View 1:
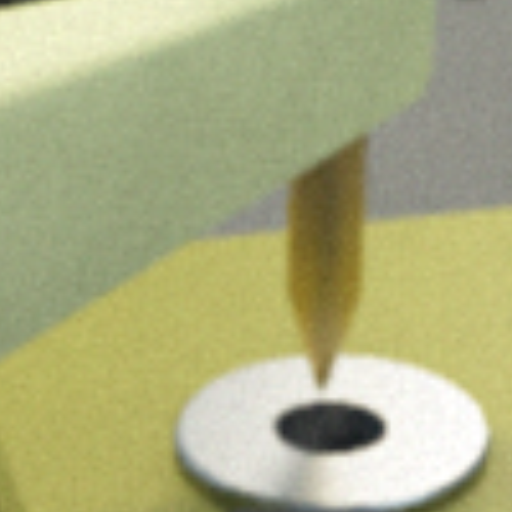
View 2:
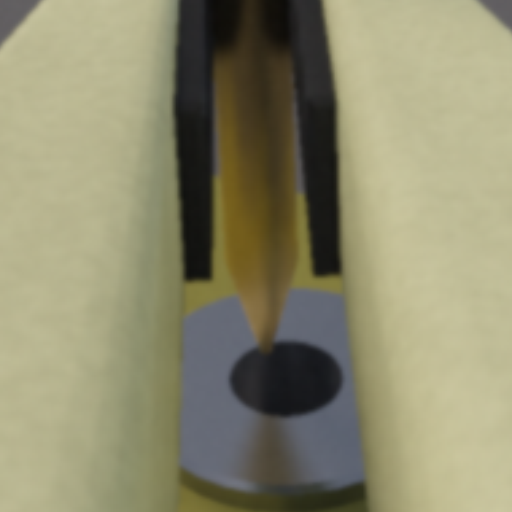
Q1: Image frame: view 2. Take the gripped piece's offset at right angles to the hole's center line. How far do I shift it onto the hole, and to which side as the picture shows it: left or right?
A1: 1.3 mm to the right

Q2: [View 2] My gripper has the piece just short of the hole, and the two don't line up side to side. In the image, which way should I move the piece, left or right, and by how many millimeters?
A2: Right, 1.3 mm
